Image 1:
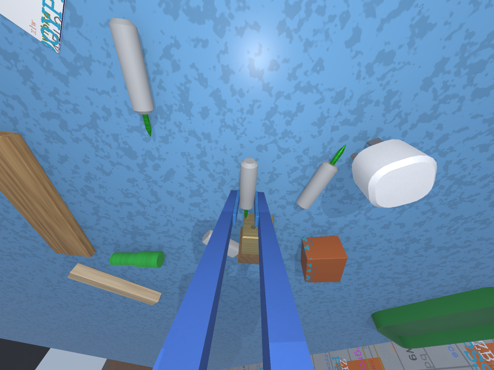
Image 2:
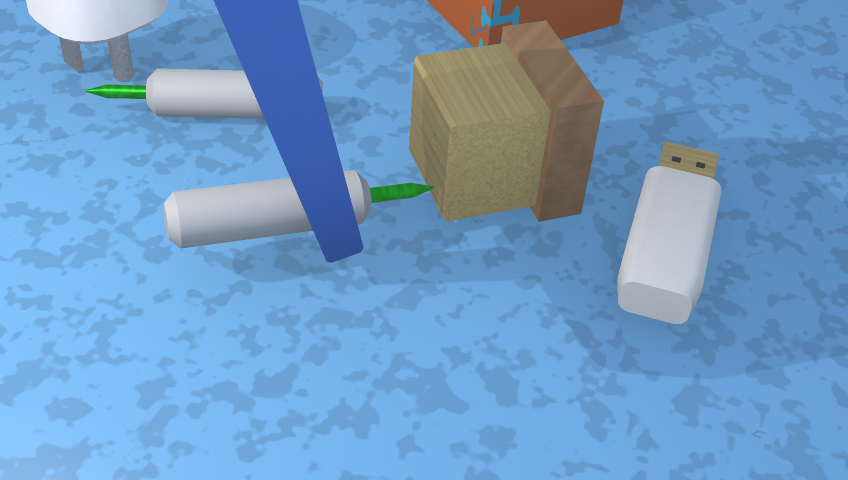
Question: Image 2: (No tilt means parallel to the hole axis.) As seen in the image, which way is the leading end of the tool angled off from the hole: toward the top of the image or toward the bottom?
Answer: bottom
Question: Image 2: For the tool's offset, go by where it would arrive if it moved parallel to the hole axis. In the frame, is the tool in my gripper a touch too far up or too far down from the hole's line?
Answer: down
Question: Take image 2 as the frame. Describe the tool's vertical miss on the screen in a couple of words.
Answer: Too far down
